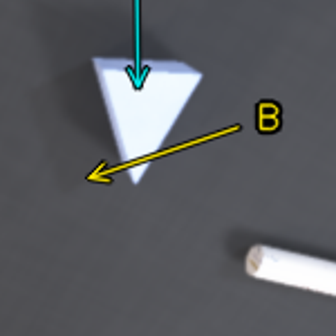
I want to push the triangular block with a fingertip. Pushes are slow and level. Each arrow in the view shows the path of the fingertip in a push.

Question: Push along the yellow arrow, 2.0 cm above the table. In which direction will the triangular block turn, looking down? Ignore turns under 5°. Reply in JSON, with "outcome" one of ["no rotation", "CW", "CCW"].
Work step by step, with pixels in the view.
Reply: The push goes from (238, 127) to (89, 177).
In the view, it goes mostly left.
The center of mass is at (139, 103).
The push's line passes below the center of mass.
Pushing left, below the center of mass, turns it clockwise.
Answer: {"outcome": "CW"}
